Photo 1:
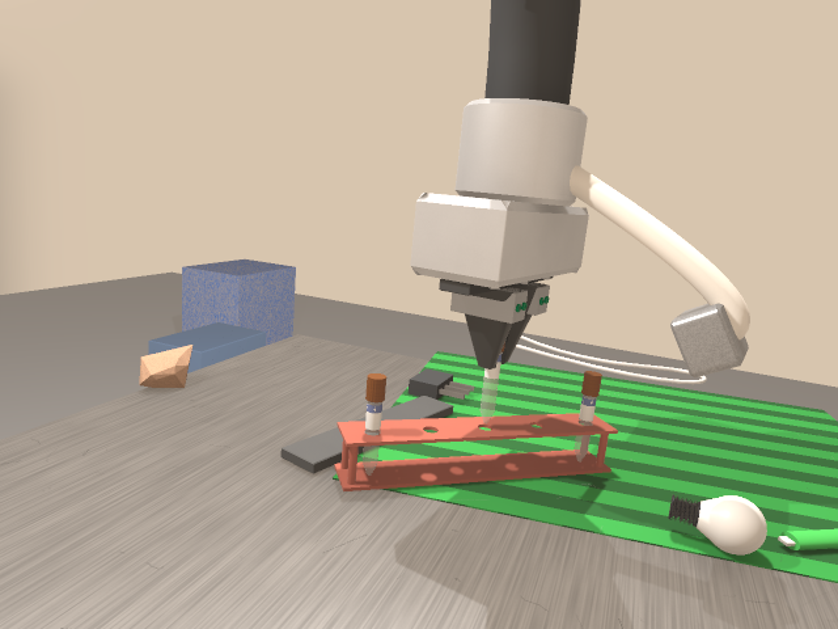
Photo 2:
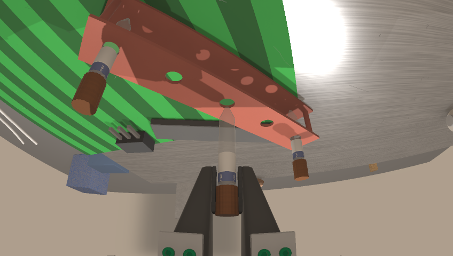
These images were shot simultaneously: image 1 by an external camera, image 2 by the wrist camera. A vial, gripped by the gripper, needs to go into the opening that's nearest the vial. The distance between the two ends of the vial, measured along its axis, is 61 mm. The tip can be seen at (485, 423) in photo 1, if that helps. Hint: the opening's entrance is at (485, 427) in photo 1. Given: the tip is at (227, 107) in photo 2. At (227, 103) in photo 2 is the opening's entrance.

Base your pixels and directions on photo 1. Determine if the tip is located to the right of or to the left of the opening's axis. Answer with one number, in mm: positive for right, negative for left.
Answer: -0.1

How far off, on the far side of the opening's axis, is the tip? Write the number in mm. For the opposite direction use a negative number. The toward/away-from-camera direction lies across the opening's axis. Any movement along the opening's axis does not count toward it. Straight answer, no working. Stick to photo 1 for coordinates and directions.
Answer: 0.0

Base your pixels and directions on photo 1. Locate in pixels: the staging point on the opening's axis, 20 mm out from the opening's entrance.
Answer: (489, 396)

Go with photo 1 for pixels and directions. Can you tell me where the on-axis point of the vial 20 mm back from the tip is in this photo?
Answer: (489, 392)

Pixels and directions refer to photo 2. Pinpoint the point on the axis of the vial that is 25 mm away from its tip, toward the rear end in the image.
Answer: (227, 146)

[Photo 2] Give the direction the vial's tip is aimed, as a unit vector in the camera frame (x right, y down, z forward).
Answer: [0.00, -0.86, 0.50]

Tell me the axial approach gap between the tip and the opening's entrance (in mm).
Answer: 2.8

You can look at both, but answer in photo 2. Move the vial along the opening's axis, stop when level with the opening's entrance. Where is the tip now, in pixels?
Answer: (227, 103)

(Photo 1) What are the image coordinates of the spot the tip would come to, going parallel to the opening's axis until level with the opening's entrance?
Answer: (485, 427)
